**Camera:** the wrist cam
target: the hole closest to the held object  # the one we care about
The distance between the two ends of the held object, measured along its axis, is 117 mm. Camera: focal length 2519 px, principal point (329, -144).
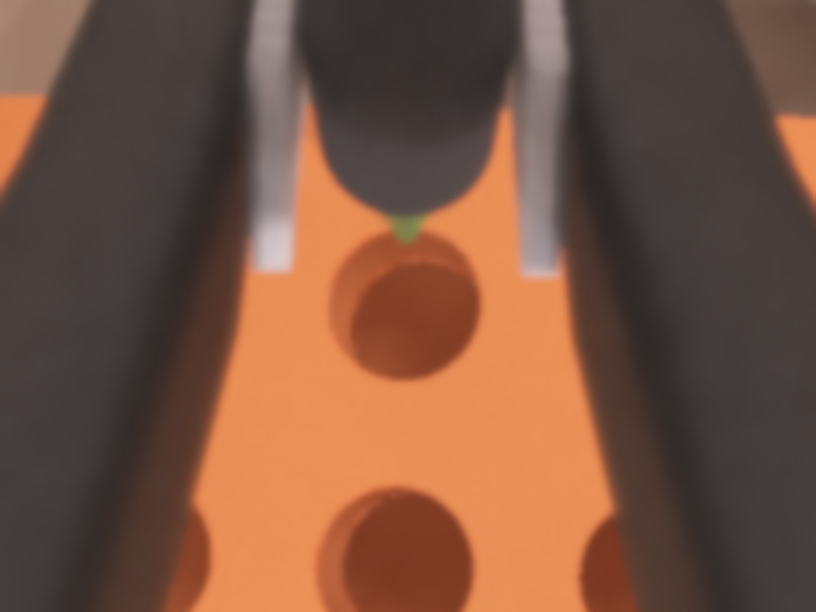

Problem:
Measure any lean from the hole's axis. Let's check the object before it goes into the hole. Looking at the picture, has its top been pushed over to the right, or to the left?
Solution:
Right
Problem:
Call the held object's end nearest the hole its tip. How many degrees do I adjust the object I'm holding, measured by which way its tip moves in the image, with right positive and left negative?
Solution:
4°
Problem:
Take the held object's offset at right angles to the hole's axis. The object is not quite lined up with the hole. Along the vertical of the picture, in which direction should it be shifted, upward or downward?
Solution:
Downward
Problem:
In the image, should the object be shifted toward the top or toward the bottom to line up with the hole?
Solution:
Toward the bottom
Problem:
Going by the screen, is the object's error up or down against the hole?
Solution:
The error is up on the screen.
